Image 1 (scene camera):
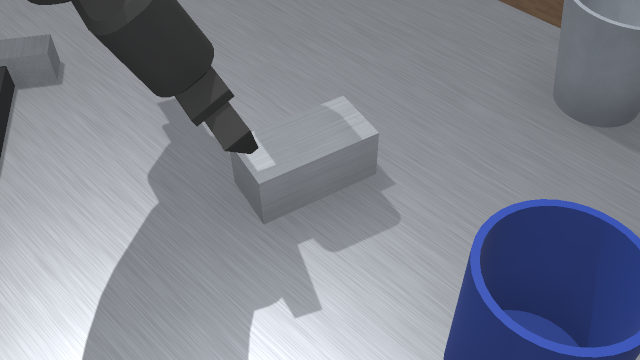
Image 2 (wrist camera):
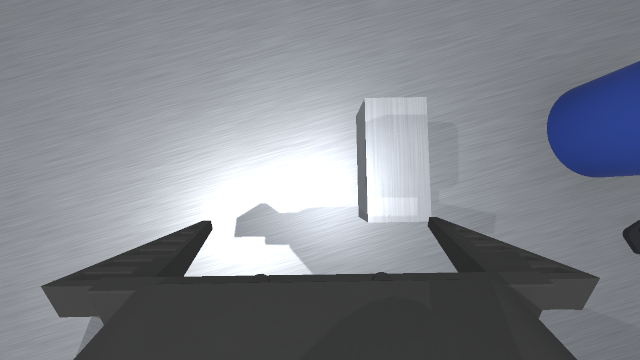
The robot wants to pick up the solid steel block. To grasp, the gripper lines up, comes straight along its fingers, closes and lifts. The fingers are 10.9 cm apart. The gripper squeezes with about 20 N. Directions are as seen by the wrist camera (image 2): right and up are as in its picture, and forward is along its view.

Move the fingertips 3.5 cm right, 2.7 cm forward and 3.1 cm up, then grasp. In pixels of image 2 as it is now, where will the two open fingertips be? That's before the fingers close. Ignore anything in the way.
(289, 166) and (464, 164)

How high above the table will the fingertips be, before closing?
2.5 cm

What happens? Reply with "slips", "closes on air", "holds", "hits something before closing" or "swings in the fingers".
holds

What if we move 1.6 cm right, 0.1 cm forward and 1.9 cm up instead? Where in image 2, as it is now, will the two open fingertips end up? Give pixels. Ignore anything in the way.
(243, 186) and (458, 183)

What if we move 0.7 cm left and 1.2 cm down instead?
(197, 247) and (413, 244)

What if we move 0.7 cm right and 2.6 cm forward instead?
(243, 216) and (420, 213)

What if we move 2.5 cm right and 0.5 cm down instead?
(261, 234) and (478, 230)
